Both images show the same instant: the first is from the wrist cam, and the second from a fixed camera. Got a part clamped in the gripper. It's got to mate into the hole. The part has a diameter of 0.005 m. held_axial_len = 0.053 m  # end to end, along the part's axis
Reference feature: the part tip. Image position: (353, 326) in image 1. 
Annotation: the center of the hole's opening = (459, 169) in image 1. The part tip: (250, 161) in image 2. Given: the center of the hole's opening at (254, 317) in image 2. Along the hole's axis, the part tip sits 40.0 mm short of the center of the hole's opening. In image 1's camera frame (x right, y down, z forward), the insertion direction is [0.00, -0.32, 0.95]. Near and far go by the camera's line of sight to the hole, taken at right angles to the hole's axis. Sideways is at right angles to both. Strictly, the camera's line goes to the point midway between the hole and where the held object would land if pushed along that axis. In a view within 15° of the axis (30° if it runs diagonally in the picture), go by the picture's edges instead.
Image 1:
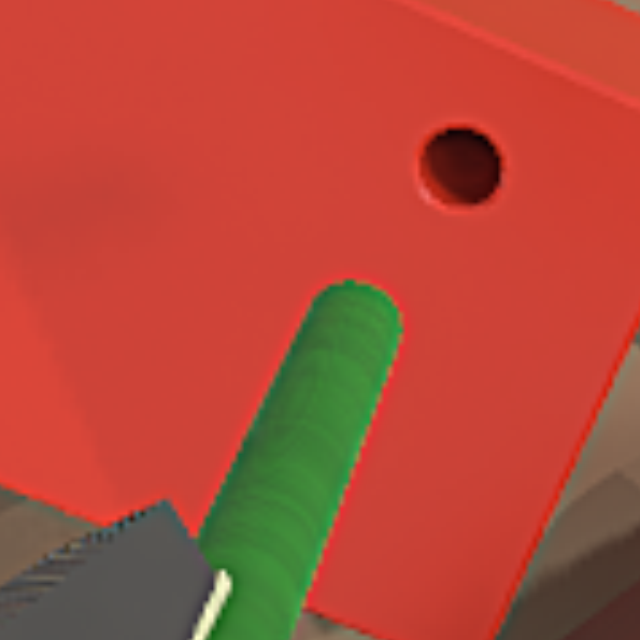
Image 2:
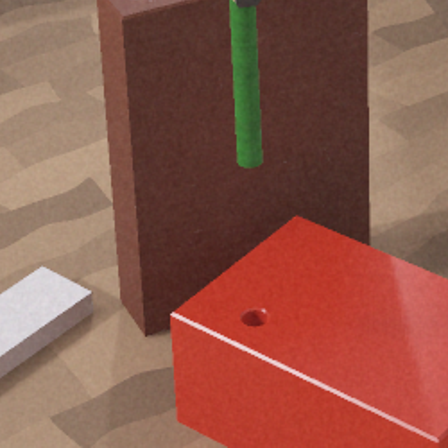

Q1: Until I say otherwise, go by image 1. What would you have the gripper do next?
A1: Move the part 1 mm right and 1 mm away from the camera. Then slide it straight in.
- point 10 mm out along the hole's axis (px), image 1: (441, 207)
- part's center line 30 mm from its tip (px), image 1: (247, 573)
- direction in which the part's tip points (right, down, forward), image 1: [-0.01, -0.36, 0.93]
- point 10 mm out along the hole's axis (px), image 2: (253, 278)
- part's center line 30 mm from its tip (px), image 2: (243, 28)
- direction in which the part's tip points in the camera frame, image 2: [0.04, 0.91, 0.42]
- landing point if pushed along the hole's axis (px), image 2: (256, 321)
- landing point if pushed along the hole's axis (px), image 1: (447, 148)
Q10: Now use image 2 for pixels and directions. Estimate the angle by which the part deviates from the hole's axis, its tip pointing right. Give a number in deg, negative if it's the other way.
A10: 0
